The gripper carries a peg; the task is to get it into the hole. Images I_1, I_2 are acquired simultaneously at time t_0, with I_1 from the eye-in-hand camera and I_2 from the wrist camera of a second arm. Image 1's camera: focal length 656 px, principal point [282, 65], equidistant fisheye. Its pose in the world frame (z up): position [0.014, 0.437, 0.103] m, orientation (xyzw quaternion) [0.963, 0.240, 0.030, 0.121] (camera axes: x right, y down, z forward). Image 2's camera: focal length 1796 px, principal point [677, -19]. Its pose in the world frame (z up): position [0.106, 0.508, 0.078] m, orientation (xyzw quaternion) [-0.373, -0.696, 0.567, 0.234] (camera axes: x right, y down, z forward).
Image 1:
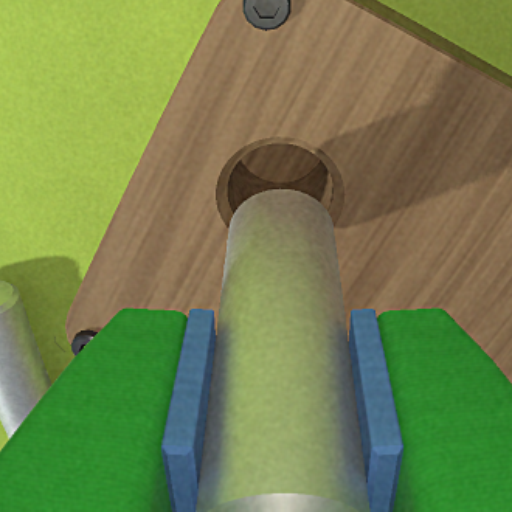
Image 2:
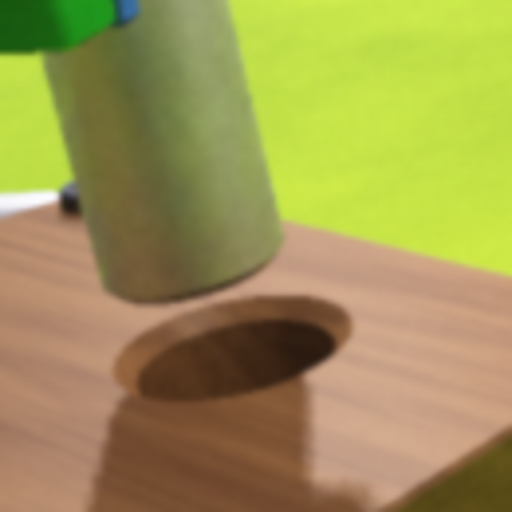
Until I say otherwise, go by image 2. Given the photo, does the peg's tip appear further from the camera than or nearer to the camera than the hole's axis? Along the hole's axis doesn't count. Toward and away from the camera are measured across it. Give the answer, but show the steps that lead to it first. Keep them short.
Image 2: tip at [197, 271], hole at [234, 344]
Image 1: tip at [281, 230], hole at [280, 197]
Let g be the gap along the axis, d the offset away from image 2's camera, and s the offset to the right in image 2
s ≈ -1.7 mm
In image 2 it looks 5.8 mm out along the axis: 0.92 g + 0.4 d = 5.8
In image 1 it looks 0.2 mm across the axis (right is positive): -0.88 d - 0.47 s = 0.2
Solving: g = 6.0 mm, d = 0.7 mm
So: Further
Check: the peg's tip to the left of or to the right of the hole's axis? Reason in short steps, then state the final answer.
Tip at [197, 271], hole at [234, 344]
Gap along the axis ≈ 6.0 mm
Pushed straight in, it lands at [210, 346]
Its miss has a component of 23.7 px to the left
Scale that way ≈ 13.96 px/mm
Offset = 23.7 / 13.96 = 1.7 mm
So: Left
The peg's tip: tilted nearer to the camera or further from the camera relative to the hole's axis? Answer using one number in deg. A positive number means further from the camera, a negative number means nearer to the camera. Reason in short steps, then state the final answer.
If it were straight, the peg would be seen about 69° from end-on
It's seen about 71° from end-on
Its tail end leans 71 - 69 = 2° further from the camera, so its tip points nearer to the camera
So: -2
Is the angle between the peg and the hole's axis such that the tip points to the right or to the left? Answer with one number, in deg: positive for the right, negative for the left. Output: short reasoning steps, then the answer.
Tip at [197, 271]
10 mm back along its center line: [165, 144]
If it were straight, that would be at [175, 143]
The difference has a component of 9.6 px to the left
At about 14.39 px/mm, that's 9.6 / 14.39 = 0.7 mm
Its tail end leans asin(0.7 / 10) = 4° that way, so its tip points to the right
So: 4
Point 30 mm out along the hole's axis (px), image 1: [279, 332]
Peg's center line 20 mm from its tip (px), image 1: [281, 333]
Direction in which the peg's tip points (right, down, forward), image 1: [0.00, -0.32, 0.95]
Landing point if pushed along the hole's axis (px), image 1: [281, 209]
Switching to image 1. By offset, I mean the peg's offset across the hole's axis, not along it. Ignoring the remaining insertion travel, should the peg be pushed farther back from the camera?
No.
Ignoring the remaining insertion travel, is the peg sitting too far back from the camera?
Yes.
